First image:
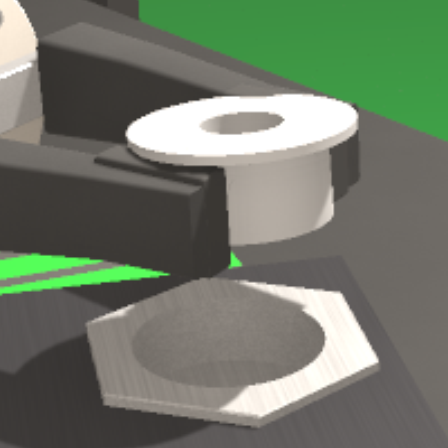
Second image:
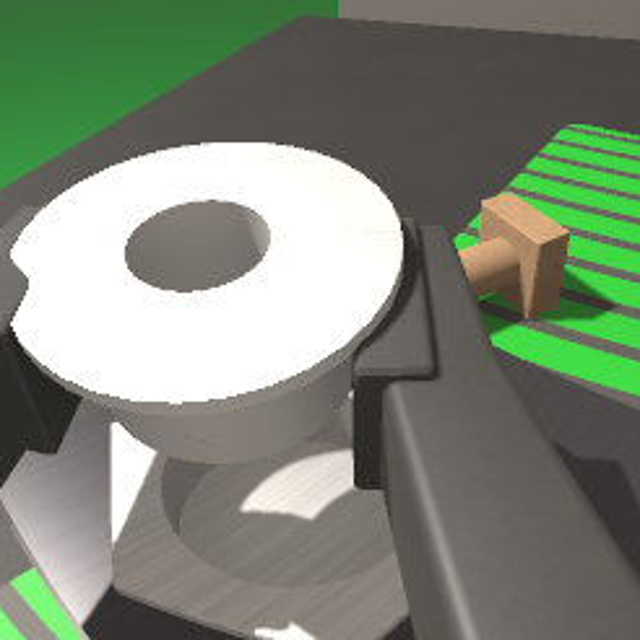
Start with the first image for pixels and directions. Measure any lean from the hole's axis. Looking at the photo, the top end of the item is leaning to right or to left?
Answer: left
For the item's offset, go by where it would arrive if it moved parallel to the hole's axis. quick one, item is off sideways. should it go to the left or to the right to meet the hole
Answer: to the left
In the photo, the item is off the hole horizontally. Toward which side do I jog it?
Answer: The left side
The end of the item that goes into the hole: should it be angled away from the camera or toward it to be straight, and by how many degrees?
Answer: Away from the camera, 6°
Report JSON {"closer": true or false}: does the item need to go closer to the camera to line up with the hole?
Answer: {"closer": true}
